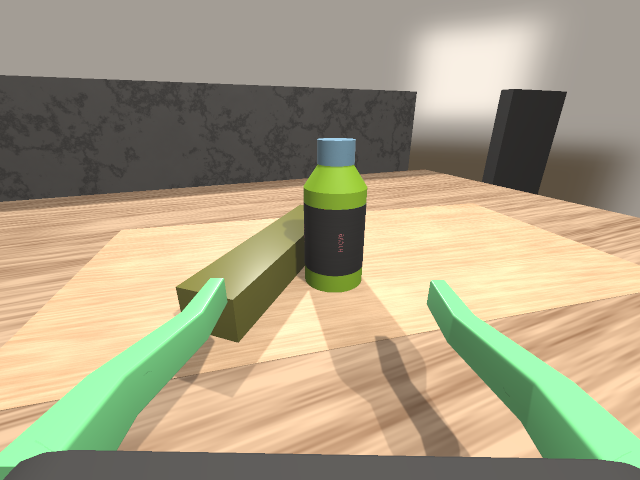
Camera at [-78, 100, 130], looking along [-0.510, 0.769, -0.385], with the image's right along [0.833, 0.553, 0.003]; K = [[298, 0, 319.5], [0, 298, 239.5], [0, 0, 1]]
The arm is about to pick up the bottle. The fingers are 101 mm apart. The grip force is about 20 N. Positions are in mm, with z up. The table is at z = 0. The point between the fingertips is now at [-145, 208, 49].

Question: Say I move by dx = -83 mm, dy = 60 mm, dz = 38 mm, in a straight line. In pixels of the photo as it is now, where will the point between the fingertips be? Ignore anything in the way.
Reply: [276, 178]

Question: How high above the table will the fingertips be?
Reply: 87 mm

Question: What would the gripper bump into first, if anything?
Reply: The bottle

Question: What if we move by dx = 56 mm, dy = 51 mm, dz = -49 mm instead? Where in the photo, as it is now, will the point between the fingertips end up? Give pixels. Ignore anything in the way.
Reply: [450, 350]

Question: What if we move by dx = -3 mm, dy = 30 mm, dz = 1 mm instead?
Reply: [350, 265]

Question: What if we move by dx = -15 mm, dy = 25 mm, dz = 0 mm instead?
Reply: [328, 264]

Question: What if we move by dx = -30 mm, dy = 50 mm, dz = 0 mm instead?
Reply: [329, 245]

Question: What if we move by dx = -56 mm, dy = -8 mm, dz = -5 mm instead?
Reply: [237, 276]

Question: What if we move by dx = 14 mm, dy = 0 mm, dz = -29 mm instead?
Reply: [350, 348]

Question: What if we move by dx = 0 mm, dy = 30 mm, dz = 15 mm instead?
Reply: [355, 245]

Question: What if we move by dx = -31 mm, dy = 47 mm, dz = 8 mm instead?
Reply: [325, 234]
